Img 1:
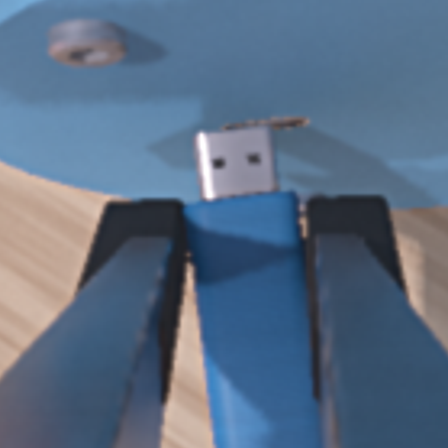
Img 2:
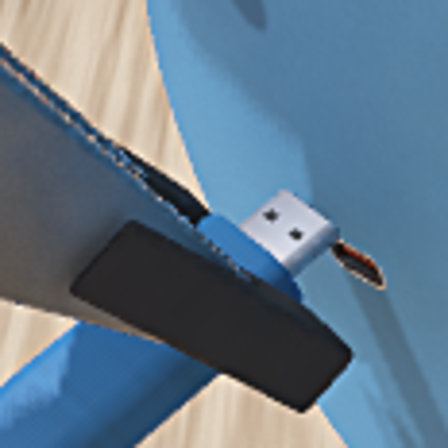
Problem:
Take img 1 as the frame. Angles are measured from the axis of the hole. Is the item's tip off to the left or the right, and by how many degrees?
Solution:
The left, 4°
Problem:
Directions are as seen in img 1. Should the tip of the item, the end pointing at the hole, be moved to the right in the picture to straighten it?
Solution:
Yes
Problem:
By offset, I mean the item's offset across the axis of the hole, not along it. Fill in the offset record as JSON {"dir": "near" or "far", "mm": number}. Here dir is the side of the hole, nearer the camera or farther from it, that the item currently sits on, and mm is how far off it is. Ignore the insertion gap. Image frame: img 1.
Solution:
{"dir": "near", "mm": 5.5}
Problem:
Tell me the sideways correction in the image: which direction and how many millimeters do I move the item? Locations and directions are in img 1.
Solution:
Right, 3.4 mm
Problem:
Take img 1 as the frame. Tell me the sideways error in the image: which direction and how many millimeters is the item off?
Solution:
Left, 3.4 mm
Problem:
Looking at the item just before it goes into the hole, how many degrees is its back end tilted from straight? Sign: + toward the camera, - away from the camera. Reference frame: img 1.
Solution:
-13°
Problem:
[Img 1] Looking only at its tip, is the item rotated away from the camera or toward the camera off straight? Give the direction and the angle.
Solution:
Toward the camera, 13°
